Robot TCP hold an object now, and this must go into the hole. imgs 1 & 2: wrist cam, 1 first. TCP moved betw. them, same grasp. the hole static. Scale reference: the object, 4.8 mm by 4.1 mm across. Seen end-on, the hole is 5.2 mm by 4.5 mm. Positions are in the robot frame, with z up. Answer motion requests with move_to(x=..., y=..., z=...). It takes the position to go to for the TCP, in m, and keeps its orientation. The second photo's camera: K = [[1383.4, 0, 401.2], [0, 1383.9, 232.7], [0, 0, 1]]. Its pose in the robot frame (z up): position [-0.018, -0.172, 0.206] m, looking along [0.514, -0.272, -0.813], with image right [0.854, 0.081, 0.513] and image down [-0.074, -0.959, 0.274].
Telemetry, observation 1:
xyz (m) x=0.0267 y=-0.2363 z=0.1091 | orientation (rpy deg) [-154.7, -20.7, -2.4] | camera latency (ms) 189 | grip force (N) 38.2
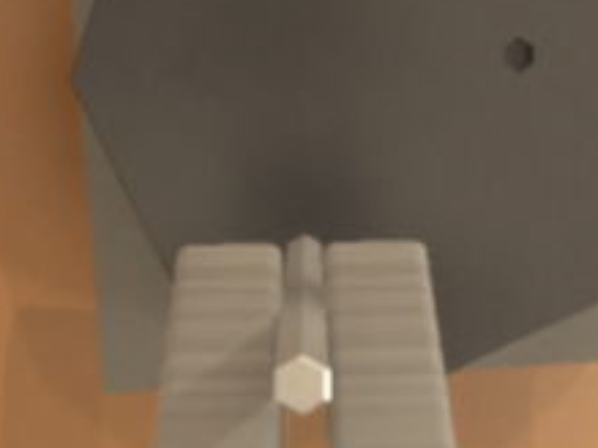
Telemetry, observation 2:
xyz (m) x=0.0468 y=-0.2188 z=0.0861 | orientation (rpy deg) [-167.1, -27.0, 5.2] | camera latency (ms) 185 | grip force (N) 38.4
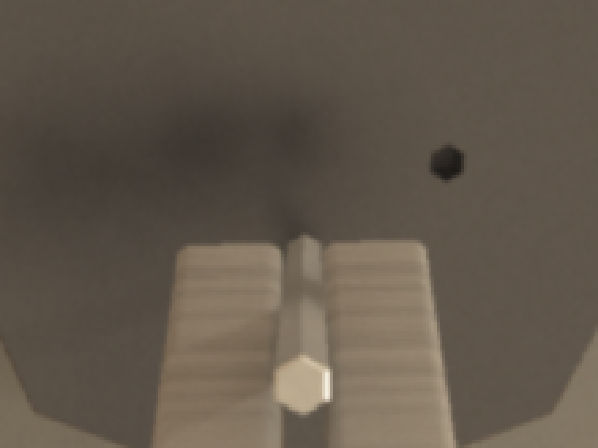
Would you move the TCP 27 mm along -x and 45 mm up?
move_to(x=0.0198, y=-0.2188, z=0.1311)

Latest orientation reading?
[-167.1, -27.0, 5.2]
